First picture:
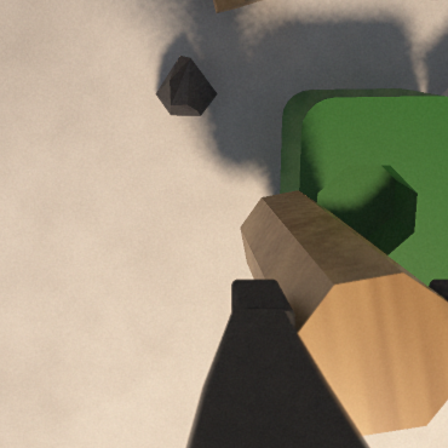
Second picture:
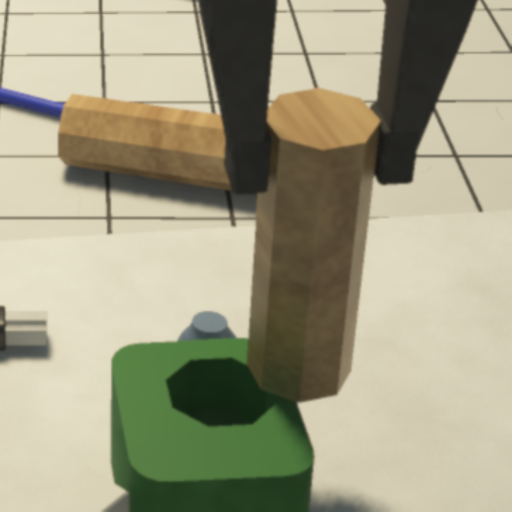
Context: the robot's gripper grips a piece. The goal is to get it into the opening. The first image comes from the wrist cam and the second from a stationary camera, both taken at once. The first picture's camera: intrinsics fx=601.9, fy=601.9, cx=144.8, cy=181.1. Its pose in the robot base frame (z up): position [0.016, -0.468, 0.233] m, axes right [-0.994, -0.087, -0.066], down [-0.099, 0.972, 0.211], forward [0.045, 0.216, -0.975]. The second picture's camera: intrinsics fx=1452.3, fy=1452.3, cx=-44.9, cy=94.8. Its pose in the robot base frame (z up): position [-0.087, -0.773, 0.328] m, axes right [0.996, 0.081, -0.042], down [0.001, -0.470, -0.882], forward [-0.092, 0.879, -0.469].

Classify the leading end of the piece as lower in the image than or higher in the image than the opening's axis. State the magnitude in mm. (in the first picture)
Lower, 8.1 mm

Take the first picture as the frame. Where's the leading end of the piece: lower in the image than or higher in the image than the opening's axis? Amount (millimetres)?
Lower, 8.1 mm

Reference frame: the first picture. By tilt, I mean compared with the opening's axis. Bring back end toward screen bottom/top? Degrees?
Toward screen bottom, 4°

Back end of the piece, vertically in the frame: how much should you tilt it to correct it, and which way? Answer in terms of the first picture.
4°, down

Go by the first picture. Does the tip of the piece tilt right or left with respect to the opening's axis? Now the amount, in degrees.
Left, 1 degree

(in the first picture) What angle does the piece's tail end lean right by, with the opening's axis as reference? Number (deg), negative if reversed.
1

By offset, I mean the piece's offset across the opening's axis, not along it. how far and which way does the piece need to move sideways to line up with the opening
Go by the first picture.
25.2 mm right

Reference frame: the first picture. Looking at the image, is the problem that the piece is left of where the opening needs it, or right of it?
It's left of it.
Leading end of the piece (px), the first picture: (287, 236)
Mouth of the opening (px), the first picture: (366, 213)
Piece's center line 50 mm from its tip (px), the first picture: (324, 284)
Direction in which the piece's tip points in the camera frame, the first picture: [0.05, -0.14, 0.99]
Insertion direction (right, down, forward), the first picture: [0.07, -0.21, 0.98]
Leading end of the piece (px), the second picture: (298, 367)
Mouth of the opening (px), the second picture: (220, 391)
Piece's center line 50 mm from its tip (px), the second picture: (310, 237)
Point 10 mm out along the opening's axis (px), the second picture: (222, 364)
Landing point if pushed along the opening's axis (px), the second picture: (298, 371)
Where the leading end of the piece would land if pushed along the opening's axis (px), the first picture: (286, 235)
